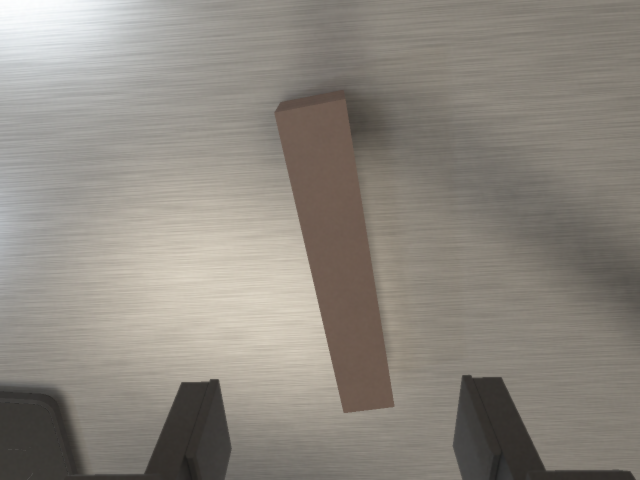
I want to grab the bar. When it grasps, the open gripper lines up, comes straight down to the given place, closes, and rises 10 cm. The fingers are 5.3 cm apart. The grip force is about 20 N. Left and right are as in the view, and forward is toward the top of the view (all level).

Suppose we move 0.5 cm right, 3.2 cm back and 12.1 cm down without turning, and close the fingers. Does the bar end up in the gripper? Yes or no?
Yes
